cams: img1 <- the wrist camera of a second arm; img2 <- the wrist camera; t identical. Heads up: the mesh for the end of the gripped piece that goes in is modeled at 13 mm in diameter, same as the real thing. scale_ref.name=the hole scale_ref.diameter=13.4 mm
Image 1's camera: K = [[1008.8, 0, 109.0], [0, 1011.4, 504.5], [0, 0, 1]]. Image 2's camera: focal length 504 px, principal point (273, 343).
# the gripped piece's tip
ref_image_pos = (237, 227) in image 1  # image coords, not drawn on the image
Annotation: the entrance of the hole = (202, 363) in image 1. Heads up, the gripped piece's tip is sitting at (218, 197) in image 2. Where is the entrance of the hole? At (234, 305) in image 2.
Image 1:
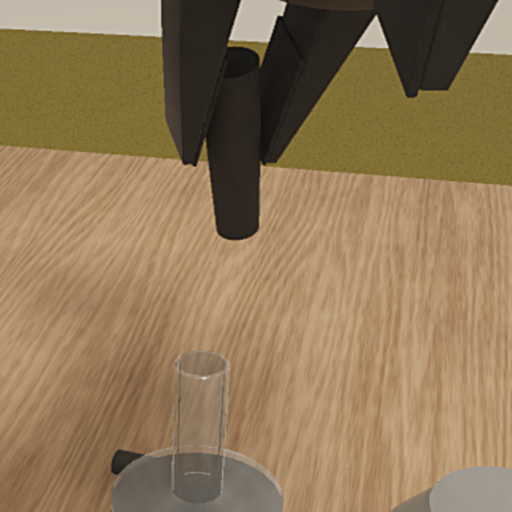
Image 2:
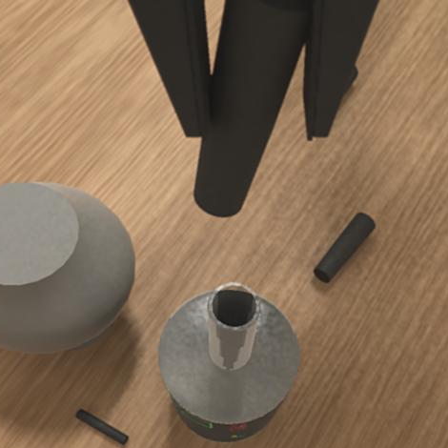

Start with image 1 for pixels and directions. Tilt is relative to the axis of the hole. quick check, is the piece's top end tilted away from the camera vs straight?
no
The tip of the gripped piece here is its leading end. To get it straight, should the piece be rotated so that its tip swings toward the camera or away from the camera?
Toward the camera
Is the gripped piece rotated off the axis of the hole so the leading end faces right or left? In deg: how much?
Right, 6°
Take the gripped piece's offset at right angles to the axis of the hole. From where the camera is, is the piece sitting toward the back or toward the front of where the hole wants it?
front
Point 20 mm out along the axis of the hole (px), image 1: (205, 301)
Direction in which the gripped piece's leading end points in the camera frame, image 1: [0.14, 0.61, 0.78]
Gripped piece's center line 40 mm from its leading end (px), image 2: (267, 15)
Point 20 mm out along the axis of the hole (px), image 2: (236, 277)
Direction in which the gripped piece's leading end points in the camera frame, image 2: [-0.28, 0.46, 0.84]
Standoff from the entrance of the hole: 44.2 mm
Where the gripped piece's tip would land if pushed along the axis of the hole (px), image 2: (217, 281)
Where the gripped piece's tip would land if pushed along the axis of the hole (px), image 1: (228, 373)
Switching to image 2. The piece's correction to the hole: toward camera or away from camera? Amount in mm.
Toward camera, 7.8 mm.
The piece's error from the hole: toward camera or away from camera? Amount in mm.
Away from camera, 7.8 mm.
